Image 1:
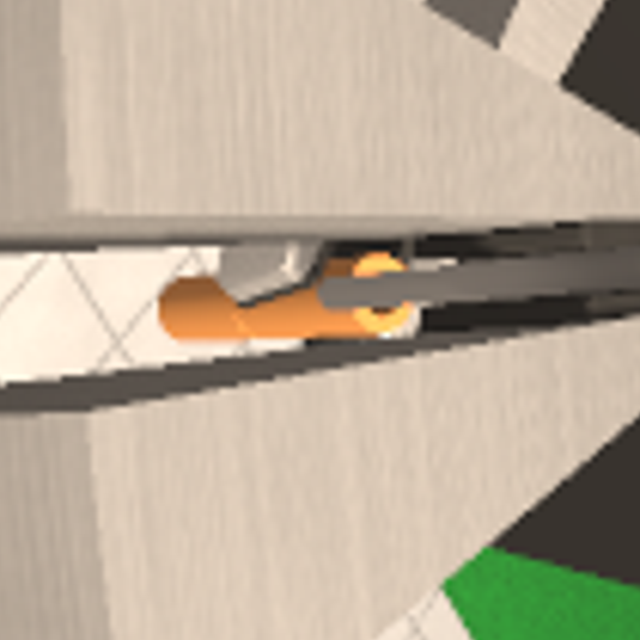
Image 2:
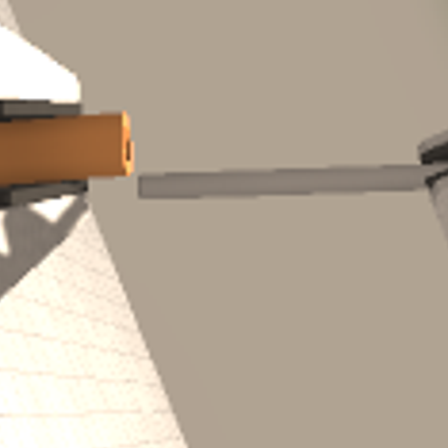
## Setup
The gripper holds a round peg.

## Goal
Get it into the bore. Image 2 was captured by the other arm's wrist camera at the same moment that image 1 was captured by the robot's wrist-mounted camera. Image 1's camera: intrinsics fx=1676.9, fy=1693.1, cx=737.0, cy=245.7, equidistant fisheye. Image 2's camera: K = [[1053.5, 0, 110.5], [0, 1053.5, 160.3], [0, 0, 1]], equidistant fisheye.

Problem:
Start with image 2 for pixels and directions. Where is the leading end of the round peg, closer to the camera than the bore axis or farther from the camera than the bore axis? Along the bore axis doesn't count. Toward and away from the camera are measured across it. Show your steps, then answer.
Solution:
Image 2: tip at (138, 187), bore at (127, 143)
Image 1: tip at (330, 294), bore at (381, 293)
Let g be the gap along the axis, d the offset away from image 2's camera, and s the offset downward in image 2
s ≈ 6.8 mm
In image 2 it looks 1.3 mm out along the axis: 0.99 g + 0.14 d = 1.3
In image 1 it looks -0.4 mm across the axis (down is positive): 0.81 d - 0.59 s = -0.4
Solving: g = 0.7 mm, d = 4.5 mm
=> farther

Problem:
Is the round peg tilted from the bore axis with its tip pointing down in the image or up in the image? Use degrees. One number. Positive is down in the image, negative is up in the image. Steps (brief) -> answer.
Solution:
Tip at (138, 187)
30 mm back along its center line: (330, 180)
If it were straight, that would be at (330, 172)
The difference has a component of 7.7 px down in the image
At about 6.45 px/mm, that's 7.7 / 6.45 = 1.2 mm
Its rear end leans asin(1.2 / 30) = 2° that way, so its tip points up in the image
=> -2

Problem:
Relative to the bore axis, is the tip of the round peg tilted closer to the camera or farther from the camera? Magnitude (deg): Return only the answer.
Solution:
closer, 1 degree
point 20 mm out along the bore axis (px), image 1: (478, 286)
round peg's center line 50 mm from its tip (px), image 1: (585, 271)
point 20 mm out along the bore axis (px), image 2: (257, 133)
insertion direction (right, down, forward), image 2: [-0.99, 0.08, 0.15]
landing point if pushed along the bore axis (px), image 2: (134, 187)
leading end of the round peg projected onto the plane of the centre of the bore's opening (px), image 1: (327, 294)

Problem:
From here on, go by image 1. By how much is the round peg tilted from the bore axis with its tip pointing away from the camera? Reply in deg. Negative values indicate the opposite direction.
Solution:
3

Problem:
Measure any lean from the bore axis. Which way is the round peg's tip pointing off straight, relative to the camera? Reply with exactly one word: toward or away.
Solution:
away
